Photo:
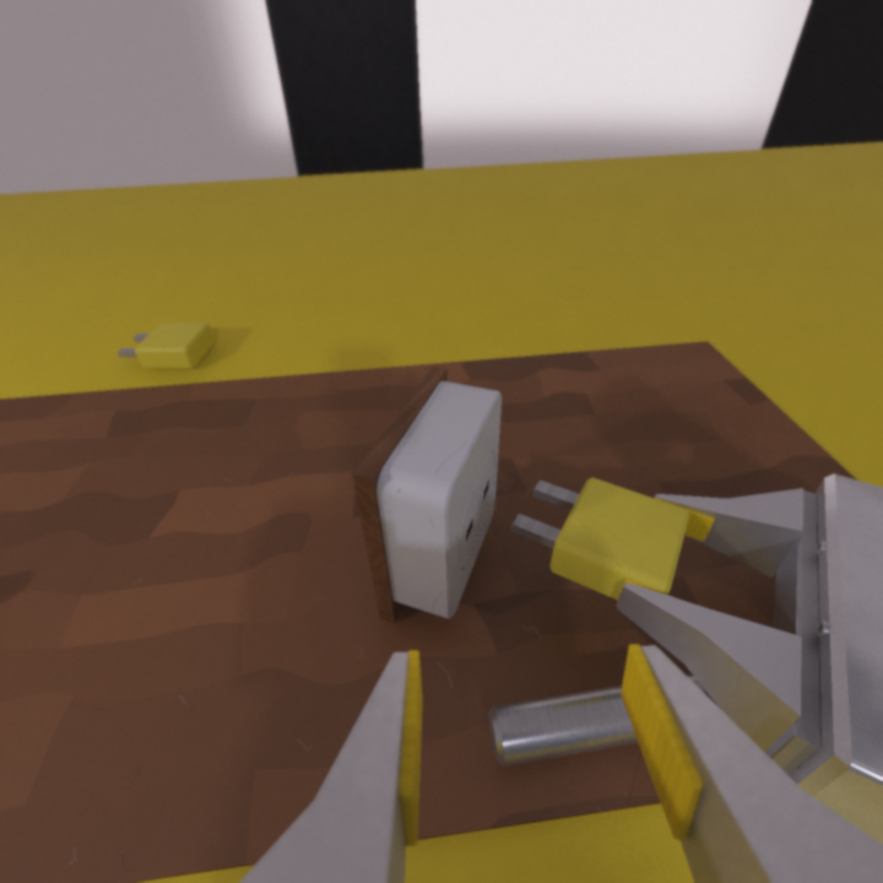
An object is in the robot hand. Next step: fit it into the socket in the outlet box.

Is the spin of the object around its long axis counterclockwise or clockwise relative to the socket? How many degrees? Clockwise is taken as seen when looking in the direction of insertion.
clockwise, 2 degrees
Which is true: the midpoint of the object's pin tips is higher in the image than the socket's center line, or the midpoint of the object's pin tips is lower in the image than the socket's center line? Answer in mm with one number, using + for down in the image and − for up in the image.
-6.3
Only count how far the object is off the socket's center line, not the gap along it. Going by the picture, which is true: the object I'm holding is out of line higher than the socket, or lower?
higher
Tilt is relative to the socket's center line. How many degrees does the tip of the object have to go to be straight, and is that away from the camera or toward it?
6°, toward the camera
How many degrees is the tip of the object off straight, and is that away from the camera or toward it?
6°, away from the camera
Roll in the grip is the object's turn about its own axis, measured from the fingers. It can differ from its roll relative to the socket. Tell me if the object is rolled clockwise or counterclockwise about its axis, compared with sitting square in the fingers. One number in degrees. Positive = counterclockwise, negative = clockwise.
0
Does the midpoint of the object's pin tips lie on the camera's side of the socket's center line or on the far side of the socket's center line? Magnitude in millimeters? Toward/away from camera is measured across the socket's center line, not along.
Hard to tell from this view: probably between 1.0 mm to the camera's side and 11.0 mm to the far side. A closer look or another angle would help.
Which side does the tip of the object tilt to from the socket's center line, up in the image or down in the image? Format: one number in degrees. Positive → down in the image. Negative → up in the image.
-7
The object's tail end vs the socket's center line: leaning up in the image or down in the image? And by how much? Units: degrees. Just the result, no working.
down, 7 degrees
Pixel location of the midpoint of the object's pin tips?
(525, 504)
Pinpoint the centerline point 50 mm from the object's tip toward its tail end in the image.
(655, 553)
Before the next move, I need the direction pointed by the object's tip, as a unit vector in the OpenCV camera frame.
[-0.87, -0.31, 0.40]
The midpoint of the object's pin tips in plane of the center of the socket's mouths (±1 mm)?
no
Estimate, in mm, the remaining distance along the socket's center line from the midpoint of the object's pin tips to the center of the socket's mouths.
16.8 mm
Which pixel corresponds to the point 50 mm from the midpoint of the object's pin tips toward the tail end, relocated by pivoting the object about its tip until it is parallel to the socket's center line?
(658, 537)
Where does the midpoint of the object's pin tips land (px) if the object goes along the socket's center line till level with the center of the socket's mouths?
(485, 494)
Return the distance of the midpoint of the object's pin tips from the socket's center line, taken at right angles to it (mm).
9.7 mm
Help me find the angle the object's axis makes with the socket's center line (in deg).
10 degrees
